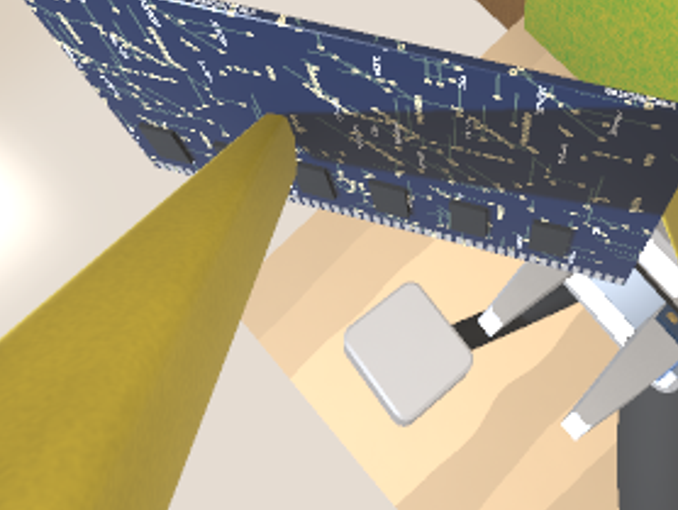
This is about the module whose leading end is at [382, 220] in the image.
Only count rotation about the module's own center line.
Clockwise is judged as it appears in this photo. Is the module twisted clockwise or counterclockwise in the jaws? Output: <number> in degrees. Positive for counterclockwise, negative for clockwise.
-15
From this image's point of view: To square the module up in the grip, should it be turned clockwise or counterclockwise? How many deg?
counterclockwise, 15°
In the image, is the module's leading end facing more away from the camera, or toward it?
away
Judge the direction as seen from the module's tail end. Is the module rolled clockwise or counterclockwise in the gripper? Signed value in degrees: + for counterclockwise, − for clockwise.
-15
